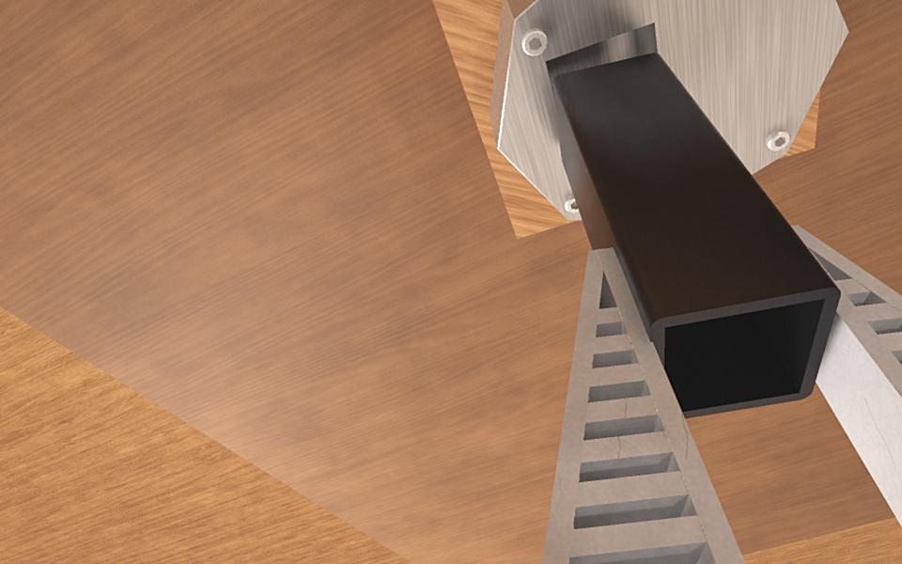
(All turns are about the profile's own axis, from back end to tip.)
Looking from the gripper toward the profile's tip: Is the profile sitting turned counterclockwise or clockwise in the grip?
counterclockwise

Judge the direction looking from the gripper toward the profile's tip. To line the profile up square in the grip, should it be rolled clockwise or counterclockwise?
clockwise

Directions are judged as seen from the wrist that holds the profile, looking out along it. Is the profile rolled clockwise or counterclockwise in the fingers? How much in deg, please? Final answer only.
7° counterclockwise

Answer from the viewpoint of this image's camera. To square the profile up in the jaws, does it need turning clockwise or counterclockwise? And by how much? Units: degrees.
7° clockwise
